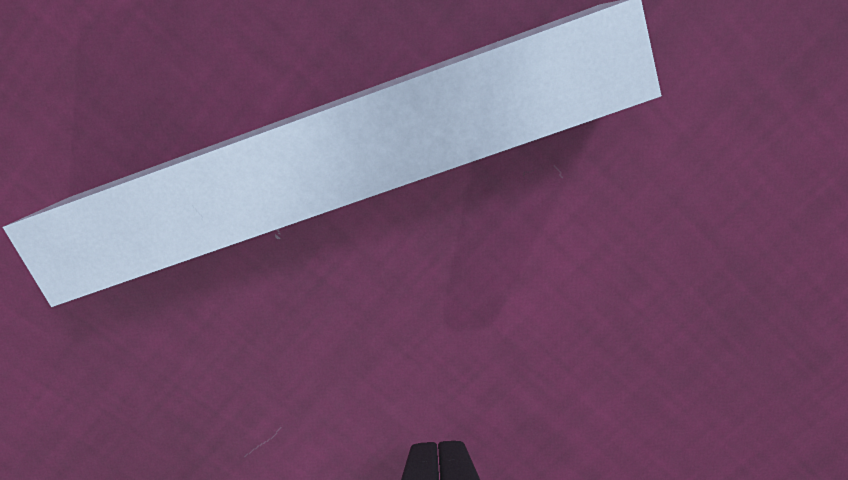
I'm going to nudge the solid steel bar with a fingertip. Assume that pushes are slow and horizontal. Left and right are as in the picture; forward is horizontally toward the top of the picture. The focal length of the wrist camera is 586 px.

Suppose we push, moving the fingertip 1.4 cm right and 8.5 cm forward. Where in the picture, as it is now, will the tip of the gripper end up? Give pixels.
(520, 61)

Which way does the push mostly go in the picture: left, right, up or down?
up

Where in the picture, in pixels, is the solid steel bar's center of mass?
(331, 152)

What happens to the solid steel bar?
It slides, and turns counterclockwise by about 15° (seen from above).
